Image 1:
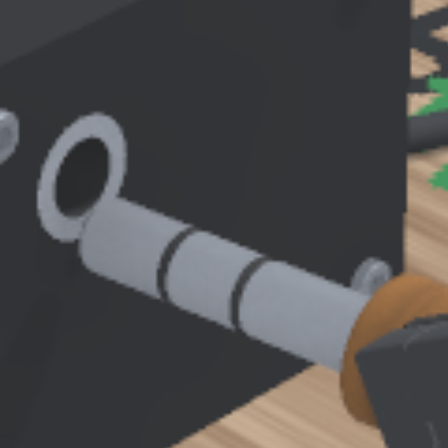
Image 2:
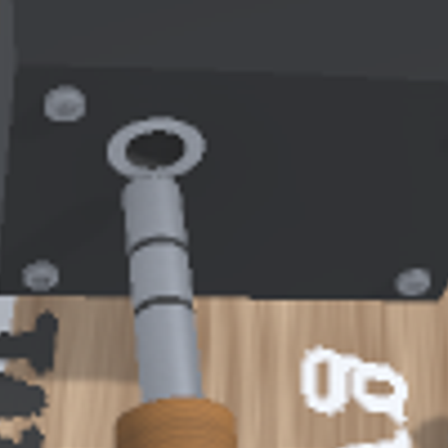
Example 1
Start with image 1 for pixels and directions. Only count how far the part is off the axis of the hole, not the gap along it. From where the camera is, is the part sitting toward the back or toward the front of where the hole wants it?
back
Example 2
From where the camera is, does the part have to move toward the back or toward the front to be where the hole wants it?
front
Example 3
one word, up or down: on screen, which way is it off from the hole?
down
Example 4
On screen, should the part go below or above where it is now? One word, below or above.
above
